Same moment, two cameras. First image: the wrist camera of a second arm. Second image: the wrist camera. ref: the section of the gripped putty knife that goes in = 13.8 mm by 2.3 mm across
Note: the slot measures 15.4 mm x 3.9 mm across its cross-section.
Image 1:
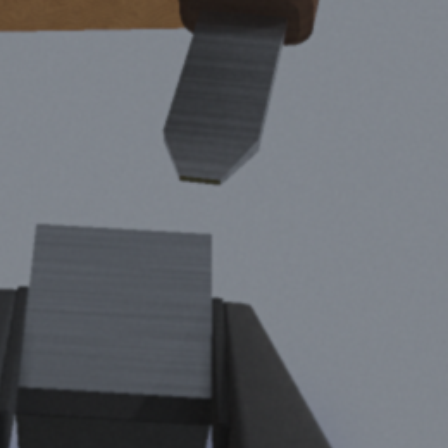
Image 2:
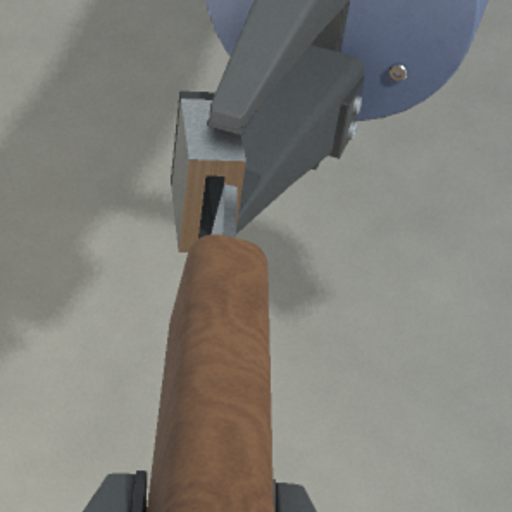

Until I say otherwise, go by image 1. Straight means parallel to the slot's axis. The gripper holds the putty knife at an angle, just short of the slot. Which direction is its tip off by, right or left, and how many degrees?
Left, 11 degrees
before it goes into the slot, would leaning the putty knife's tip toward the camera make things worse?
yes
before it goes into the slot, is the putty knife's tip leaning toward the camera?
yes
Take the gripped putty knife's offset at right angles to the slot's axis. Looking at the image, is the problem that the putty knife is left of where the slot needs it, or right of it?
It's right of it.
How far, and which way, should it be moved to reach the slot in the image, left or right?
10.1 mm left
